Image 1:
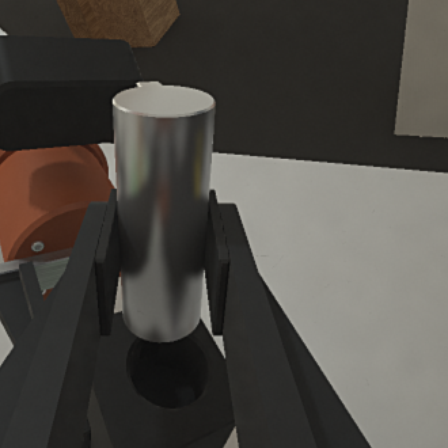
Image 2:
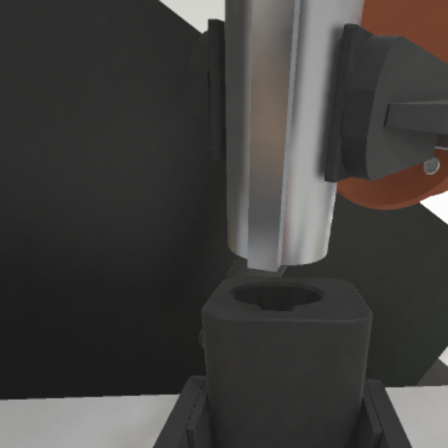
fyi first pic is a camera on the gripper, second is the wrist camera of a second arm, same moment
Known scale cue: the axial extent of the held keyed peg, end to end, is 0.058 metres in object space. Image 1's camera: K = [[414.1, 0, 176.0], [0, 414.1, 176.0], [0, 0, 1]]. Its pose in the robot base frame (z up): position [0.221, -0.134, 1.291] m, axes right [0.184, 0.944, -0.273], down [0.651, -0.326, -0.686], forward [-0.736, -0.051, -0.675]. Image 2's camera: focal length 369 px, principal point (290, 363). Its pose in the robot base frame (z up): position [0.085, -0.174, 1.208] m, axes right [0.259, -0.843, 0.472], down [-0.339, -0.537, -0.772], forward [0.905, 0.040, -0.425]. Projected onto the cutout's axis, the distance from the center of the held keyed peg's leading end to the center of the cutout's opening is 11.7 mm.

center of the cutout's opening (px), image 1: (169, 364)
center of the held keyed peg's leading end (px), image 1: (161, 311)
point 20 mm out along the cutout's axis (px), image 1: (183, 319)
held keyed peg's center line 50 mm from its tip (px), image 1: (163, 136)
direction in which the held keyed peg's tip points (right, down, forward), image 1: [-0.02, 0.89, 0.46]
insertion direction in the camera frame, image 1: [-0.17, 0.80, 0.57]
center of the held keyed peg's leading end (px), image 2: (277, 248)
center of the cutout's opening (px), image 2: (277, 292)
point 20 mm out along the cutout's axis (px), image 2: (278, 203)
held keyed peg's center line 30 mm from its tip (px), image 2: (290, 65)
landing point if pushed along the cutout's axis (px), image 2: (277, 302)
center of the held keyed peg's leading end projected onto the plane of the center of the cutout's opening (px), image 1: (155, 337)
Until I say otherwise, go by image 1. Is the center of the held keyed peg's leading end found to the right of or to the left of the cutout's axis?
left
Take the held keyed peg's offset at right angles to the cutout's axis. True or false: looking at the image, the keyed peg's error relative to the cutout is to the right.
False
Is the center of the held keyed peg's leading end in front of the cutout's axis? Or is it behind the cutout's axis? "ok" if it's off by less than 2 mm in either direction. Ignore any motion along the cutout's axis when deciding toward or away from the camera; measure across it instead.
behind
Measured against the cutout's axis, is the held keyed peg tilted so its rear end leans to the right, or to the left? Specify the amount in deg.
left, 10 deg
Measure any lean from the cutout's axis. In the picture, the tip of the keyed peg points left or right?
right
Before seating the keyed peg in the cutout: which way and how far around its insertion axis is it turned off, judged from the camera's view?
clockwise 10°
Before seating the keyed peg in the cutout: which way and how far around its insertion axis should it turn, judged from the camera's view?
counterclockwise 10°
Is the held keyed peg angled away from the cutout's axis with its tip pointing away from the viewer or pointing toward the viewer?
toward
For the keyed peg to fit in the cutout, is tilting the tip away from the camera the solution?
Yes
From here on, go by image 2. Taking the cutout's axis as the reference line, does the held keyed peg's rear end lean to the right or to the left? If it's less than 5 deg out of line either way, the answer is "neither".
neither
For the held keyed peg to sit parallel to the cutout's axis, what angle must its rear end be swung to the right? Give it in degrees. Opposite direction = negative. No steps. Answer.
-3
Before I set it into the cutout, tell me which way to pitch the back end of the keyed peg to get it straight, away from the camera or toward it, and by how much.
Away from the camera by 11°
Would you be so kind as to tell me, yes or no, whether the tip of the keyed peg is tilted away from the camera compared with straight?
Yes
